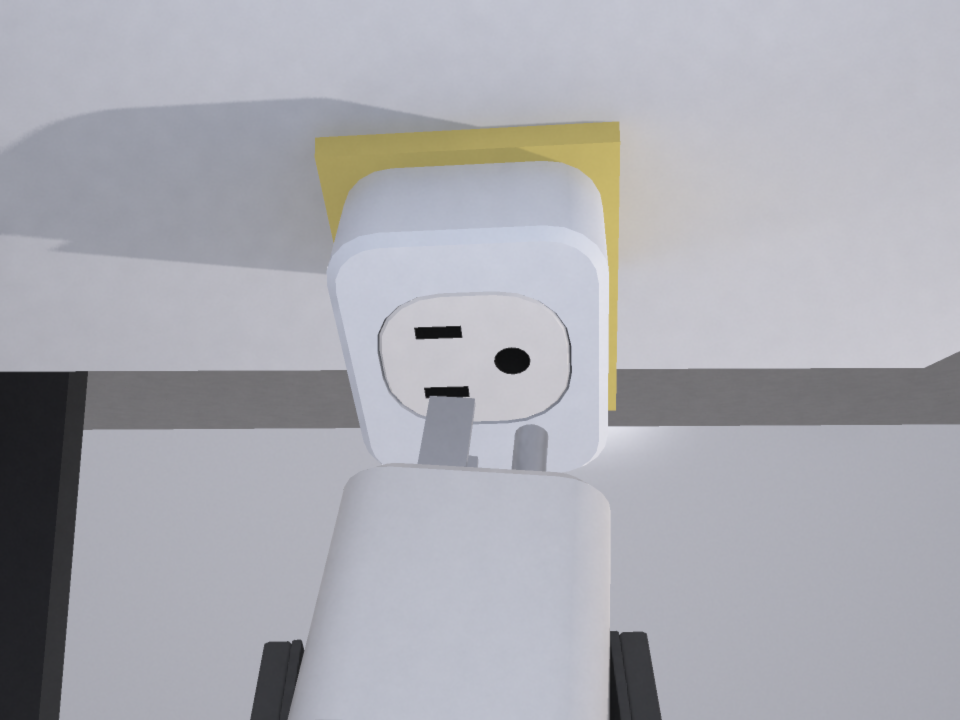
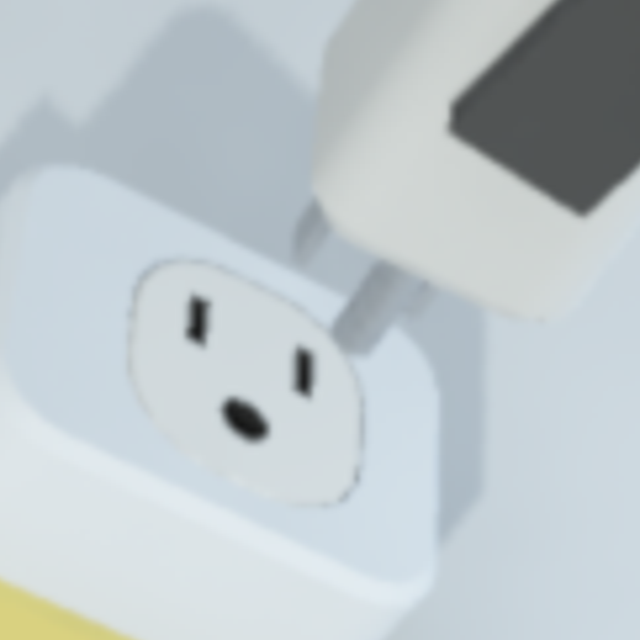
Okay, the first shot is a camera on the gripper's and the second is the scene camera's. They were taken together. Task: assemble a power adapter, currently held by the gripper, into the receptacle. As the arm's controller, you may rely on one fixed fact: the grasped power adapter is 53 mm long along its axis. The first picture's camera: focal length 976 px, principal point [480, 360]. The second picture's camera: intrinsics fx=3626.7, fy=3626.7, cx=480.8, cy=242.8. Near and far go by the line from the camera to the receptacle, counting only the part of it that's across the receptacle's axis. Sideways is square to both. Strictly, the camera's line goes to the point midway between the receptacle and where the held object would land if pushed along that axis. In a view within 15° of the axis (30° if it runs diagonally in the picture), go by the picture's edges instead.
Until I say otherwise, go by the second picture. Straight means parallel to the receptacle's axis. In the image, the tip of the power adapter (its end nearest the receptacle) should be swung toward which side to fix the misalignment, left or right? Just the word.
left

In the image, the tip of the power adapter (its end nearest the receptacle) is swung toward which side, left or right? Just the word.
right

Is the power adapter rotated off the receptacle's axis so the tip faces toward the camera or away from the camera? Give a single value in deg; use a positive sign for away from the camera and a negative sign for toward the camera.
-1.9

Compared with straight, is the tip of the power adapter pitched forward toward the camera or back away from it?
The tip is pitched forward toward the camera.

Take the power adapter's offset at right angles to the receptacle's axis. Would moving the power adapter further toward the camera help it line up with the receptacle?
No

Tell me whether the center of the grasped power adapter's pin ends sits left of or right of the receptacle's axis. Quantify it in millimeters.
Right, 3.0 mm

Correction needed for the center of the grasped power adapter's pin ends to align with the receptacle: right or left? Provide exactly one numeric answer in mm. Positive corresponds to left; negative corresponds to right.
3.0

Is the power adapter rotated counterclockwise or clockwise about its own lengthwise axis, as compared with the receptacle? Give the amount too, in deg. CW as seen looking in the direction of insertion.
Clockwise, 3.1 deg
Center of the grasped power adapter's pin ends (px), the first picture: [490, 430]
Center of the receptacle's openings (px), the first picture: [475, 362]
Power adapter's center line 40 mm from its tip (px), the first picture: [459, 696]
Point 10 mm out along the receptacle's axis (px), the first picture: [471, 407]
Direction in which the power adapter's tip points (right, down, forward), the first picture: [0.10, -0.71, 0.70]
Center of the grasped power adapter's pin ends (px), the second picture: [351, 306]
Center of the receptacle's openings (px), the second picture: [248, 380]
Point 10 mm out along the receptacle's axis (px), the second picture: [300, 319]
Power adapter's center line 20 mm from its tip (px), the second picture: [454, 164]
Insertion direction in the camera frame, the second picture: [-0.56, 0.63, 0.54]
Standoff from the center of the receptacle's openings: 16.7 mm
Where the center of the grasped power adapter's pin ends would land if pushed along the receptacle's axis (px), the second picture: [261, 409]
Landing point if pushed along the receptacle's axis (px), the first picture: [494, 352]
